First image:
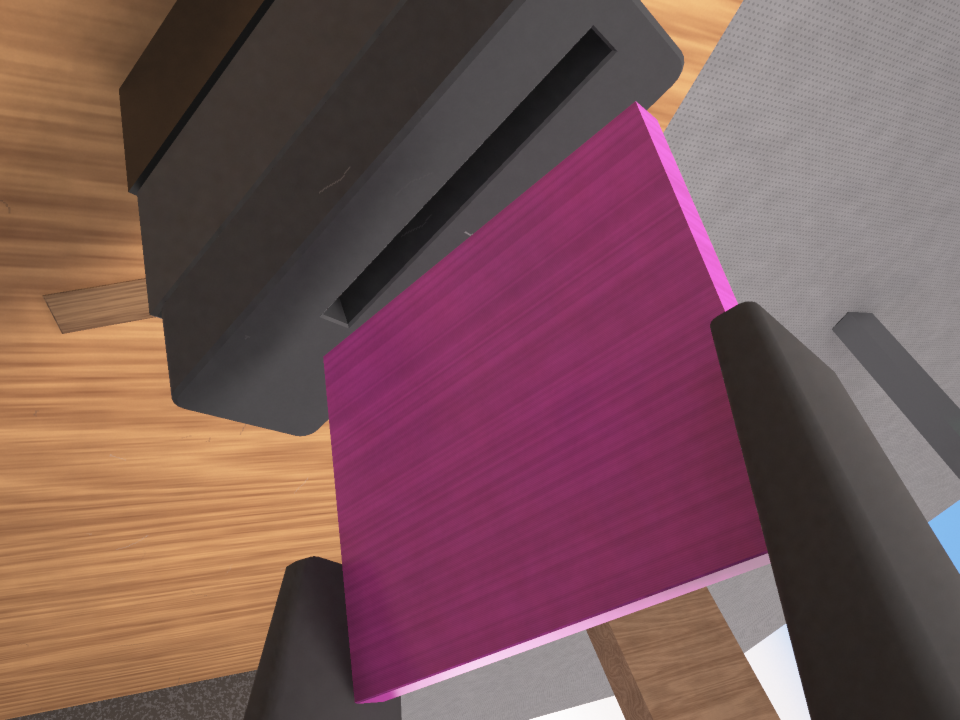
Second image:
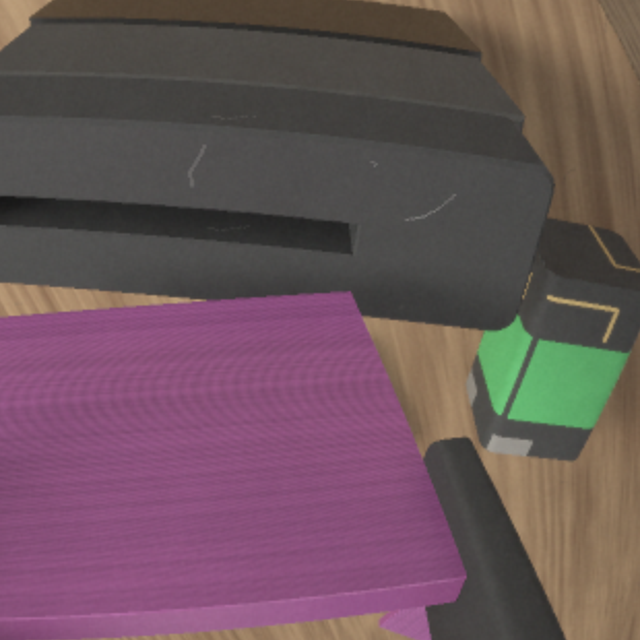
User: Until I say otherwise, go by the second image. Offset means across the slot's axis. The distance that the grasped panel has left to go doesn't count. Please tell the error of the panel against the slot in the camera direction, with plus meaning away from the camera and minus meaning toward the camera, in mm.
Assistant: +6.7 mm
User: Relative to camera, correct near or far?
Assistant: Near
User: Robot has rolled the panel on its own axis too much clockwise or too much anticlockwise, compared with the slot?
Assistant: anticlockwise
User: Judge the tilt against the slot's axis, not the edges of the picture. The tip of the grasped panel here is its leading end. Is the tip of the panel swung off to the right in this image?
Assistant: No.
